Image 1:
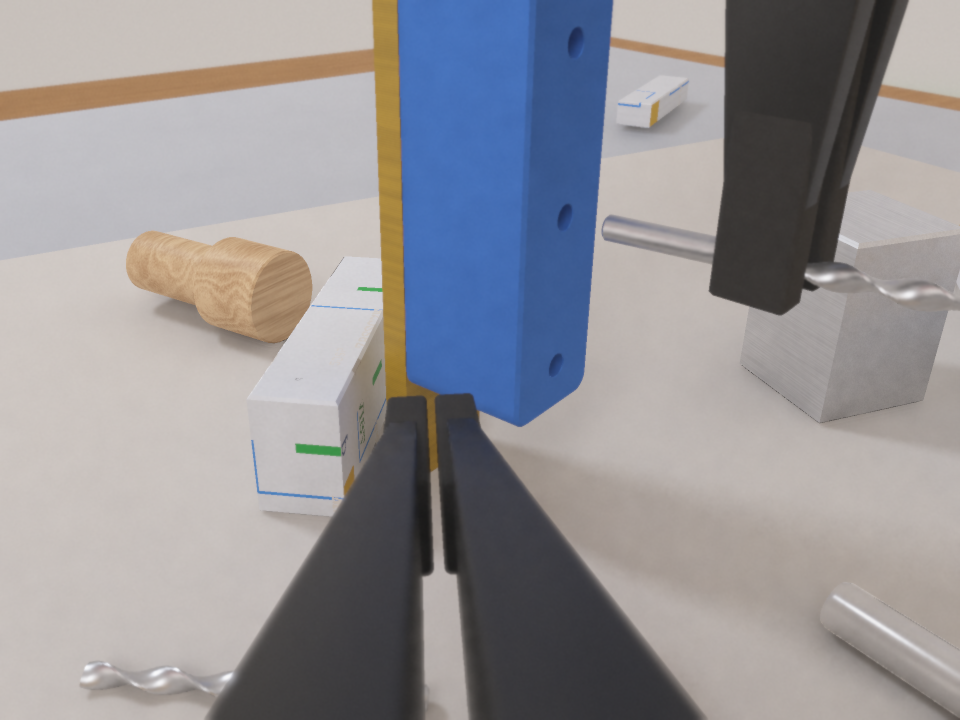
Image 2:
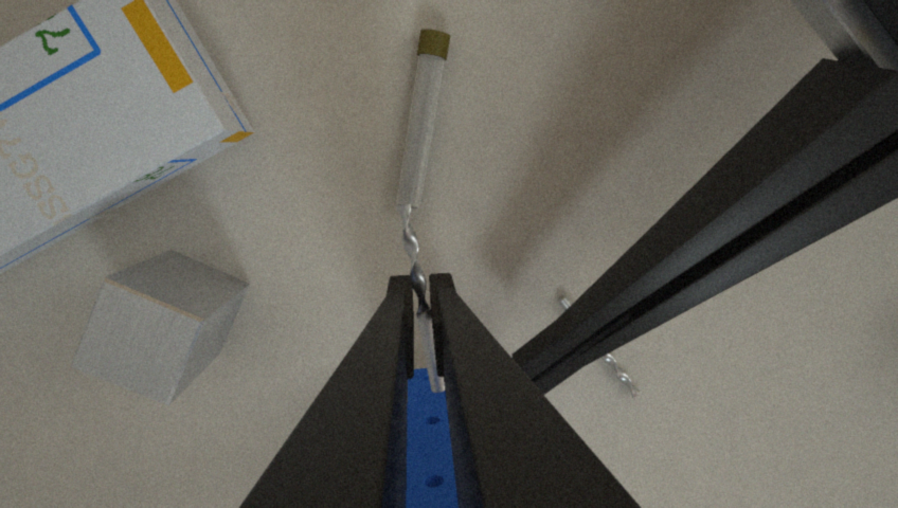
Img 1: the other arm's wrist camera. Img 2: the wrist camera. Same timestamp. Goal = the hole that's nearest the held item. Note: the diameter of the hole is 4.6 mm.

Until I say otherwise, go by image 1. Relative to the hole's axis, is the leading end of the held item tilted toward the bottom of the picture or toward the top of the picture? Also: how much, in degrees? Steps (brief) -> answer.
Leading end at (606, 227)
50 mm back along its center line: (942, 299)
If it were straight, that would be at (934, 311)
The difference has a component of 13.2 px toward the top of the picture
At about 7.68 px/mm, that's 13.2 / 7.68 = 1.7 mm
Its tail end leans asin(1.7 / 50) = 2° that way, so its leading end points toward the bottom of the picture
So: Down, 2 degrees
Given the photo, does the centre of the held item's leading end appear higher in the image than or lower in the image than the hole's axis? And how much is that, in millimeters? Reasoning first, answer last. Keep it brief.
Leading end at (606, 227), hole at (565, 217)
Gap along the axis ≈ 9.6 mm
Pushed straight in, it lands at (556, 214)
Its miss has a component of 1.4 px toward the top of the picture
Scale that way ≈ 6.07 px/mm
Offset = 1.4 / 6.07 = 0.2 mm
So: Higher, 0.2 mm
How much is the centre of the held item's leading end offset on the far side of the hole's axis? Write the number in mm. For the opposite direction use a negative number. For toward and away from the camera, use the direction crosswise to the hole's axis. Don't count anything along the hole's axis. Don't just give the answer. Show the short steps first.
Image 1: leading end at (606, 227), hole at (565, 217)
Image 2: leading end at (439, 390), hole at (432, 419)
Let g be the gap along the axis, d the offset away from image 1's camera, and s the offset downward in image 1
s ≈ -0.2 mm
In image 1 it looks 6.7 mm out along the axis: 0.86 g + 0.5 d = 6.7
In image 2 it looks 2.8 mm across the axis (right is positive): -0.92 d + 0.4 s = 2.8
Solving: g = 9.6 mm, d = -3.1 mm
So: -3.1
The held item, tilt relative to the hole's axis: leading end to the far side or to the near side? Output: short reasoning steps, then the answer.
If it were straight, the held item would be seen about 62° from end-on
It's seen about 67° from end-on
Its tail end leans 67 - 62 = 5° to the far side, so its leading end points to the near side
So: Near side
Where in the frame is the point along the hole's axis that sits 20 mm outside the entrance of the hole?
(672, 245)
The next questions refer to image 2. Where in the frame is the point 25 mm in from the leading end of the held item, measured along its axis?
(422, 305)
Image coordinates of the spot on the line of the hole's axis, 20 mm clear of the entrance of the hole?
(425, 354)
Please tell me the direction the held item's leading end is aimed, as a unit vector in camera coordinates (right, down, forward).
[0.17, 0.96, 0.20]
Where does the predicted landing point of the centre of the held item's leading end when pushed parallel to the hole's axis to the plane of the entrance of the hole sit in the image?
(442, 421)
